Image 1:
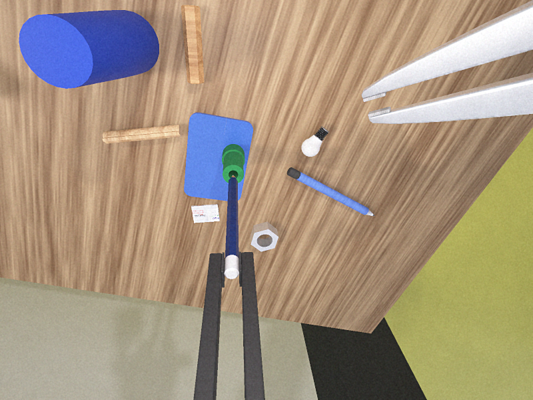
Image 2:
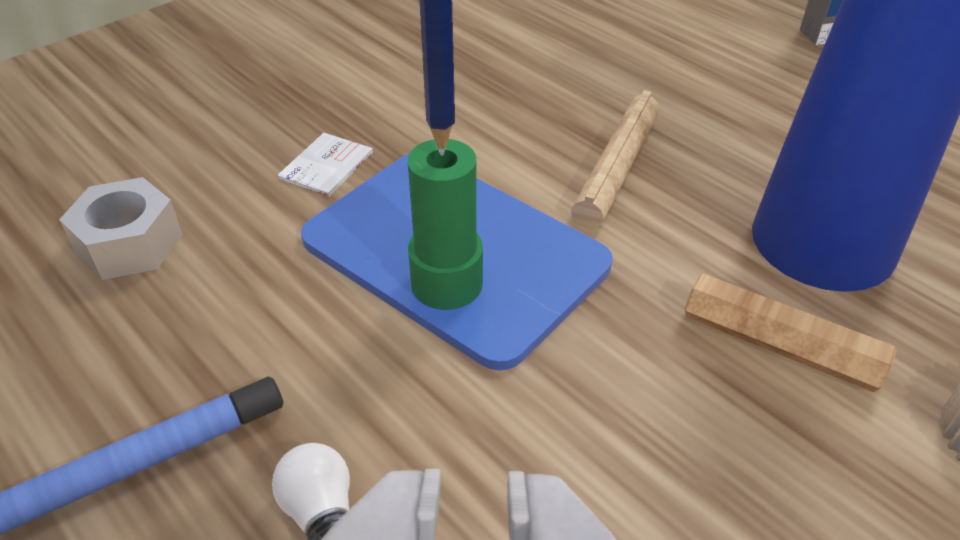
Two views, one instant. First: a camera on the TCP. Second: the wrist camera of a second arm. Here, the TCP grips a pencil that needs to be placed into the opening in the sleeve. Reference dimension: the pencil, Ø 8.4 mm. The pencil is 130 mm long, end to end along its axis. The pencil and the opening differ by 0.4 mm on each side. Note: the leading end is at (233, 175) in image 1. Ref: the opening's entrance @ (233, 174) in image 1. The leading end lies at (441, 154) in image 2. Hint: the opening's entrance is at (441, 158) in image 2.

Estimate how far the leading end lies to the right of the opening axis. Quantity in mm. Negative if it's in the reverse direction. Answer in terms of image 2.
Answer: 0.0
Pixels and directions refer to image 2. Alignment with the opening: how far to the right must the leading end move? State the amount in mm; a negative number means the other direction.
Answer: 0.0
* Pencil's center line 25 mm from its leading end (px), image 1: (233, 187)
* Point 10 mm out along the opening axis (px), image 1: (233, 179)
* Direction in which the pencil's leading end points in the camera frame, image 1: [-0.09, -0.50, 0.86]
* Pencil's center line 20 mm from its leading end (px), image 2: (439, 95)
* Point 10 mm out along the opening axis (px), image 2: (440, 130)
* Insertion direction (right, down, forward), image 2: [0.00, 0.71, 0.71]
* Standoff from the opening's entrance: 1.5 mm
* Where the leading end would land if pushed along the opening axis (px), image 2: (442, 158)
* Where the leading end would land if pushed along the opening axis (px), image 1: (233, 174)
